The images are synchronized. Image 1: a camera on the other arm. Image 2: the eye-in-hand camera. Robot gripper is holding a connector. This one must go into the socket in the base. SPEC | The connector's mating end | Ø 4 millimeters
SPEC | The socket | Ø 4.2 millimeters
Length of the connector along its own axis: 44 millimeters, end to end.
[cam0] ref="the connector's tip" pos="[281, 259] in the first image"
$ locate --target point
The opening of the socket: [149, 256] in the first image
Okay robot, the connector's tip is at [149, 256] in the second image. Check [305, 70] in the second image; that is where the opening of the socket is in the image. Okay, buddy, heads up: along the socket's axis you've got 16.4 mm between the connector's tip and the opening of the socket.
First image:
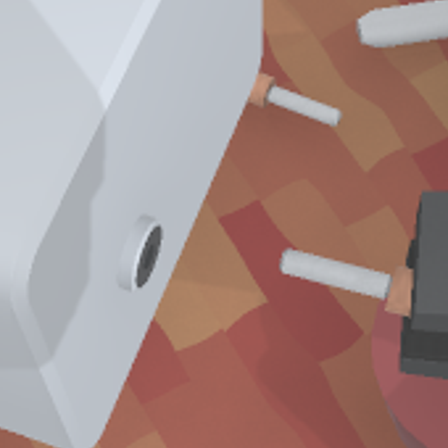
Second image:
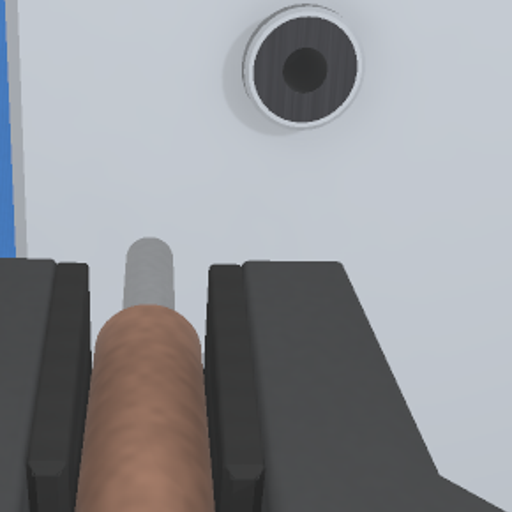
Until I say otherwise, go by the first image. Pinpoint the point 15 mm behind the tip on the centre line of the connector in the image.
[372, 283]
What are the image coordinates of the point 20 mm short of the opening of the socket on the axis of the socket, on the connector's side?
[277, 297]
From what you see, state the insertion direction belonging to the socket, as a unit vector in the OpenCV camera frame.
[-0.94, -0.30, 0.15]
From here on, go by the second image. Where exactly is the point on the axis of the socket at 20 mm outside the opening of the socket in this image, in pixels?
[340, 109]
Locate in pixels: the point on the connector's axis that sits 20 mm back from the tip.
[147, 366]
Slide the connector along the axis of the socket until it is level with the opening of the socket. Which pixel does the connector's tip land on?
[150, 204]
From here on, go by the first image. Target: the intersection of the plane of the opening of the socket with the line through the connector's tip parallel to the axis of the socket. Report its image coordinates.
[186, 229]
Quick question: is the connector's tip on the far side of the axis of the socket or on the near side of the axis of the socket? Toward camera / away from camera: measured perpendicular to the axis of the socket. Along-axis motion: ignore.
far side
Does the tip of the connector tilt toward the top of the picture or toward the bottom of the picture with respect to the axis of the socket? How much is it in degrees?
3.1 deg down
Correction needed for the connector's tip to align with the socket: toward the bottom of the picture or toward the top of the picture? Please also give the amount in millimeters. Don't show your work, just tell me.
6 mm down
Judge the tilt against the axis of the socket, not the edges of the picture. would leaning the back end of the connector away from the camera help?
no
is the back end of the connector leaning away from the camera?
yes
